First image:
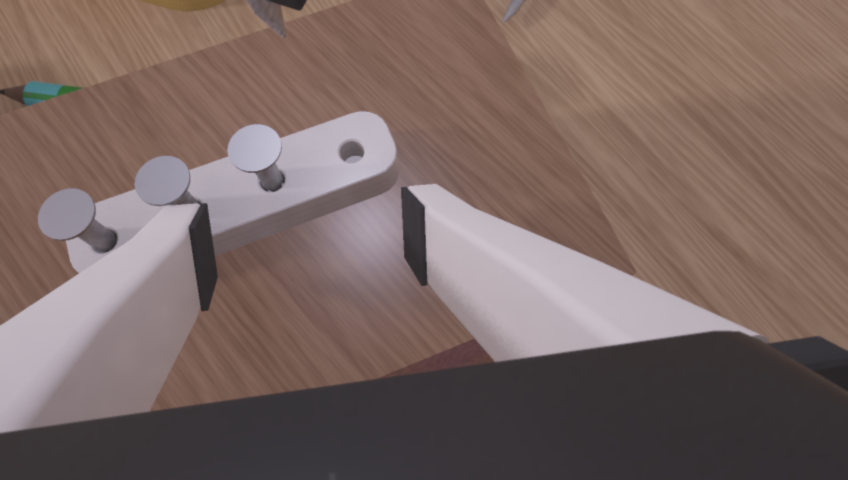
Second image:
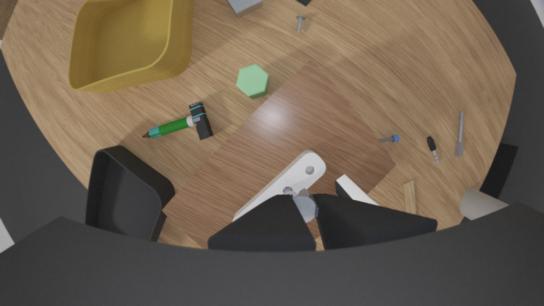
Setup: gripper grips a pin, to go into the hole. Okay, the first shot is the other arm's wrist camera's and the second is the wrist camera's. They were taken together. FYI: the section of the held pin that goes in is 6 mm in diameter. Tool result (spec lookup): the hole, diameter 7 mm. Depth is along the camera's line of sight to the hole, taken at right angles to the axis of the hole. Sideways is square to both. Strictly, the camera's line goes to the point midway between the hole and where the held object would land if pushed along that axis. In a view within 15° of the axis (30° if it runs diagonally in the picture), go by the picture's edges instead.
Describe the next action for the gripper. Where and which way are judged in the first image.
Tilt the pin's back end 9° right and 7° toward the camera, pivoting on its tip. Move the pin 7.9 mm right and 7.6 mm toward the camera. Then slide it straight in.
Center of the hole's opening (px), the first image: (351, 151)
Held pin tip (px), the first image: (284, 36)
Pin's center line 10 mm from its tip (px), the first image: (264, 1)
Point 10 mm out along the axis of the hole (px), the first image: (347, 132)
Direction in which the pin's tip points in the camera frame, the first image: [0.20, 0.42, 0.89]
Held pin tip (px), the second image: (304, 188)
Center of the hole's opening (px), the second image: (310, 170)
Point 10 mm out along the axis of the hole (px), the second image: (312, 174)
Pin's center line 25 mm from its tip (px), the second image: (301, 208)
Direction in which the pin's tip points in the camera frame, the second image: [0.20, -0.18, 0.96]
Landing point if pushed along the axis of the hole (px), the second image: (296, 169)
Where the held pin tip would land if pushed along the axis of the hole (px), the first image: (317, 135)
